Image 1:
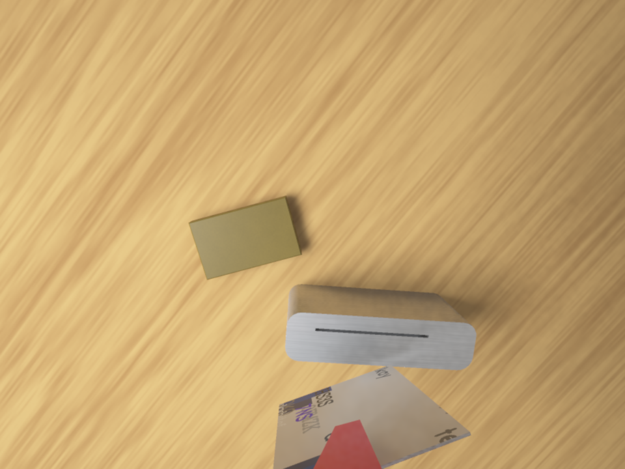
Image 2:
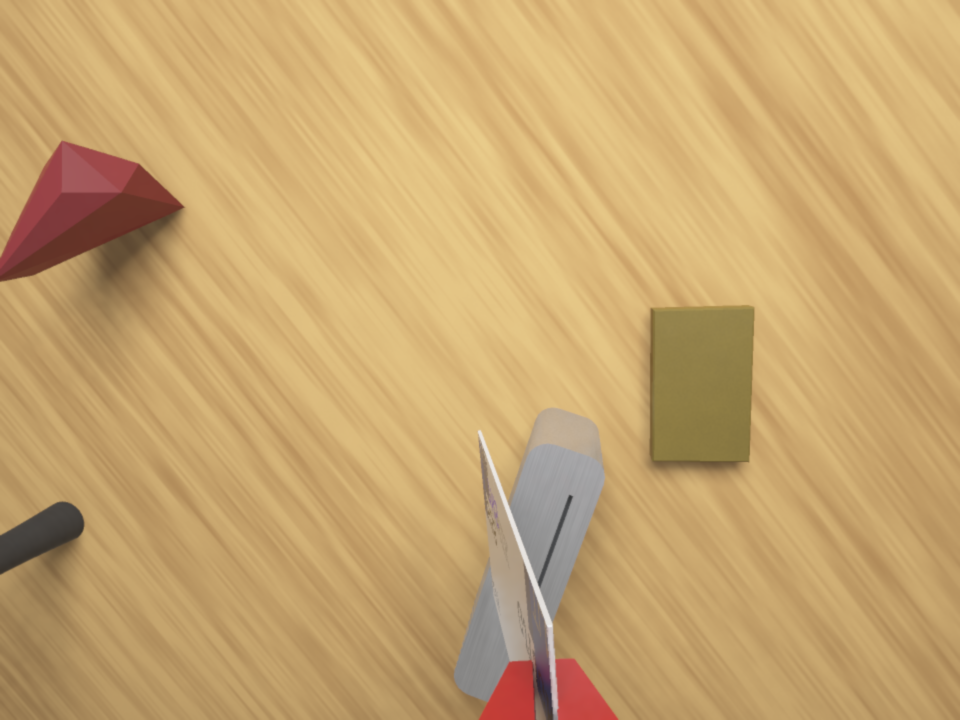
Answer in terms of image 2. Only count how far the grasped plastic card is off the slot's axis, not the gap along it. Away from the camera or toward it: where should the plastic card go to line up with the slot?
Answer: Away from it
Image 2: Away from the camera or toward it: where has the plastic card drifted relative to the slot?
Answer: Toward it
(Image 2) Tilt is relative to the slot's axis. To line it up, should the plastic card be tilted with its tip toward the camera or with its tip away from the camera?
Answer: Tilt it 2° with its tip away from the camera.
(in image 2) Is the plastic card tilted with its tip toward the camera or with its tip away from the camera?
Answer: It's tilted 2° with its tip toward the camera.
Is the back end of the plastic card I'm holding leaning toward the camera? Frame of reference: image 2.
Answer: No.
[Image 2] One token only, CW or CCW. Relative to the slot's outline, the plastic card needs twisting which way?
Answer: CW
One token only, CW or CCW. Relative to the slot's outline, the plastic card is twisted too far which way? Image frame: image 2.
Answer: CCW
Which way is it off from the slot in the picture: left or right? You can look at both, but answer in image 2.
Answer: Left
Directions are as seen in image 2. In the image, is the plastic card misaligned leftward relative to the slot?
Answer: Yes
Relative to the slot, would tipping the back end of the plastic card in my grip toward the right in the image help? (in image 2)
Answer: No
